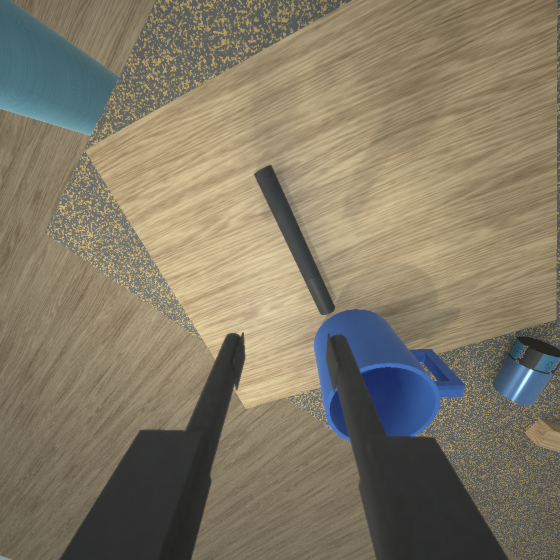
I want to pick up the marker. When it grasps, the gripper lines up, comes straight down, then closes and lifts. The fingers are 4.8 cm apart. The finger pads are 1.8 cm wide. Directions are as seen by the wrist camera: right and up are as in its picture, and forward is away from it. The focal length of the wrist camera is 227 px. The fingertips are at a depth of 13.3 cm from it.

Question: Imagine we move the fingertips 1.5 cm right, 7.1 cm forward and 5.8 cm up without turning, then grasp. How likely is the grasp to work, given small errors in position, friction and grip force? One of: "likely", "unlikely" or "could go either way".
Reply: could go either way
